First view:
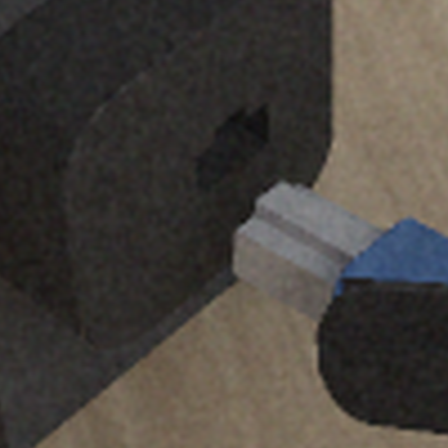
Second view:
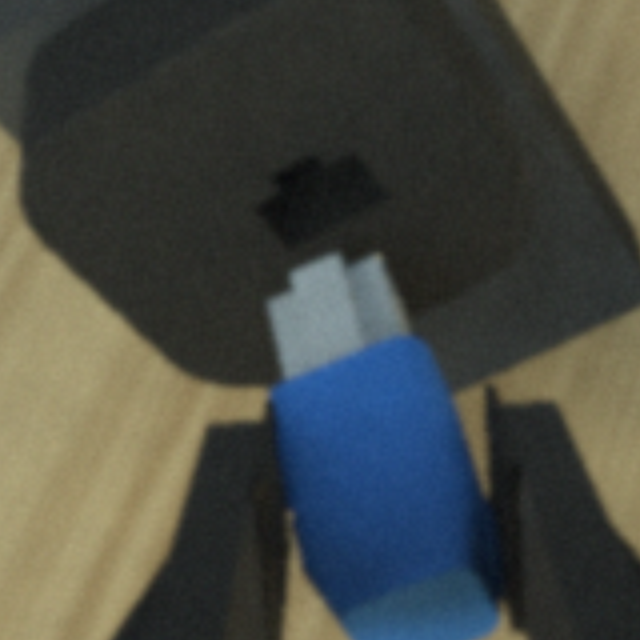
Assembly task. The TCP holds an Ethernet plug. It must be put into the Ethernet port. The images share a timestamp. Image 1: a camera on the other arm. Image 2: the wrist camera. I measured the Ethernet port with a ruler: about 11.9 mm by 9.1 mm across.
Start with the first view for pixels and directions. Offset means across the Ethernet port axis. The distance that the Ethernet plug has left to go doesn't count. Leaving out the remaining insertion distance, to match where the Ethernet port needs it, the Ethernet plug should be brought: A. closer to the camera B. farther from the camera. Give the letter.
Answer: A
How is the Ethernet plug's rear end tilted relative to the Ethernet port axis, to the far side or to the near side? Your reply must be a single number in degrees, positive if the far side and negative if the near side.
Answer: +3
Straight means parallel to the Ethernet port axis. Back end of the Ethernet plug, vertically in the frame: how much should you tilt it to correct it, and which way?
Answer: 5°, down
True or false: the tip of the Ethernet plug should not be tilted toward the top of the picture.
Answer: False
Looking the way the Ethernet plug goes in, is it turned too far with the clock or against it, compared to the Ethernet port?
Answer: With it
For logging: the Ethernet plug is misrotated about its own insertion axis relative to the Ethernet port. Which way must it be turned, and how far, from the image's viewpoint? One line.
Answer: counterclockwise 10 degrees
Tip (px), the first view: (263, 226)
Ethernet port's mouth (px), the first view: (233, 150)
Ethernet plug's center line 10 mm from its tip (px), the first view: (331, 265)
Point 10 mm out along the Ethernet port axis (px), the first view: (296, 192)
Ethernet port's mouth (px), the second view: (322, 202)
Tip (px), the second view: (334, 300)
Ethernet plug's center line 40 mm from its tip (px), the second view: (420, 615)
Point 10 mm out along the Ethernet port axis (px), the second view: (331, 271)
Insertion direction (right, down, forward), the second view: [-0.12, -0.78, 0.61]
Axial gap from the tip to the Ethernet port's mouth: 0.7 cm
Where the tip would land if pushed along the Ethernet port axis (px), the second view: (327, 250)
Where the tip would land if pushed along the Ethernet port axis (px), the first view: (218, 195)
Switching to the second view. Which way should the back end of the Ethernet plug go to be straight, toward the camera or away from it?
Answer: Away from the camera, by 2°.
